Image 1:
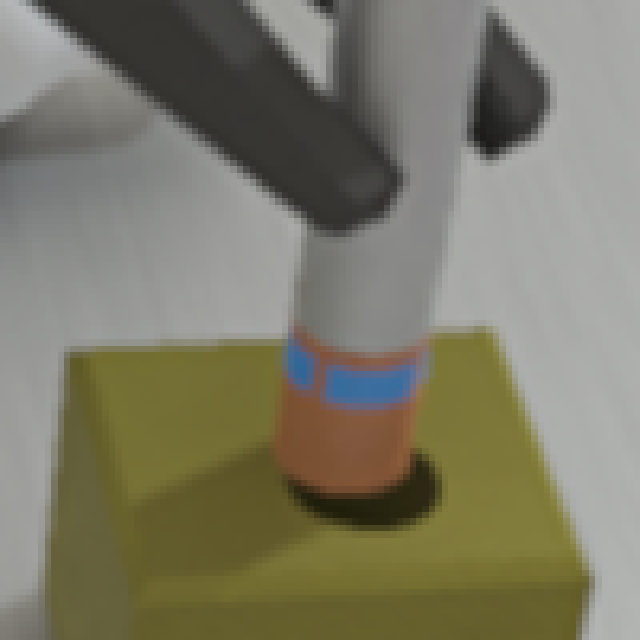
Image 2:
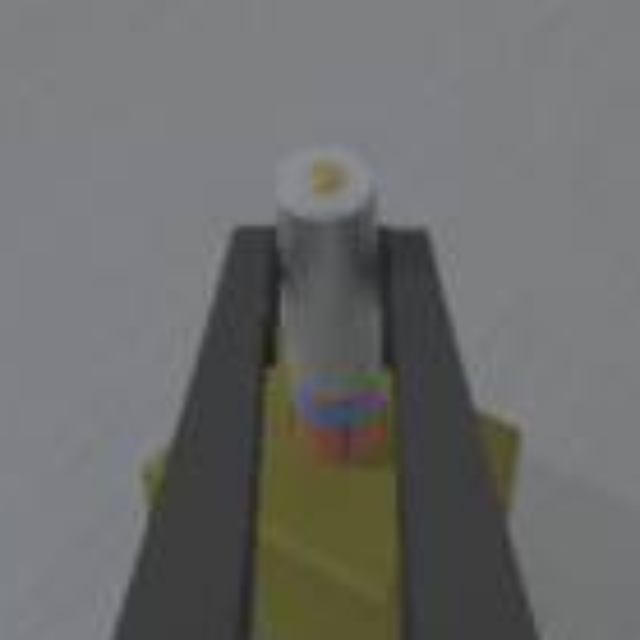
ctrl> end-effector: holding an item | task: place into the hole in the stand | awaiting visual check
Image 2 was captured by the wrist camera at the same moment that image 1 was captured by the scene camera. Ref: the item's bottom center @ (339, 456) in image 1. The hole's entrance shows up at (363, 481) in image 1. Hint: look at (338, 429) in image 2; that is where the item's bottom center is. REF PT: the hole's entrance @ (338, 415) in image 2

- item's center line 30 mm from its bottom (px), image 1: (394, 117)
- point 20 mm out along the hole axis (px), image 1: (399, 268)
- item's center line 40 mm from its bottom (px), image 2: (326, 206)
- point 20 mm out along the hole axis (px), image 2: (340, 308)
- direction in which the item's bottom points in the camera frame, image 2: [0.04, 0.80, 0.60]
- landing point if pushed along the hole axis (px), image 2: (338, 432)
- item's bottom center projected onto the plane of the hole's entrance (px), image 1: (338, 463)

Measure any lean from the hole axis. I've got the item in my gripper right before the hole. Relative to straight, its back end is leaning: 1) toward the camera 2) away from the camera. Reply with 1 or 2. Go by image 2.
1

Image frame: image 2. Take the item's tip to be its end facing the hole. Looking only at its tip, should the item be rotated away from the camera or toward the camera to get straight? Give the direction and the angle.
Toward the camera, 2°

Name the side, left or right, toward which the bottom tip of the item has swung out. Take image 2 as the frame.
right

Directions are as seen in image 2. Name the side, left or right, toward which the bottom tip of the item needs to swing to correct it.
left

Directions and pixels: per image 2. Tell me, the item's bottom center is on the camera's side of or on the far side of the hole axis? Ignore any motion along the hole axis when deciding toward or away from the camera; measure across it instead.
camera's side

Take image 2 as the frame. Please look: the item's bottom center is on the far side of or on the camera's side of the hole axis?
camera's side

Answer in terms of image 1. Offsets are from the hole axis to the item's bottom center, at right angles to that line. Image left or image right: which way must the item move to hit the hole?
Image right

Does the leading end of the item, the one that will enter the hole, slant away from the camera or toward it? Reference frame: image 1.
toward

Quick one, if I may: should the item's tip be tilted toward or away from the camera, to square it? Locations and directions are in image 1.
Away
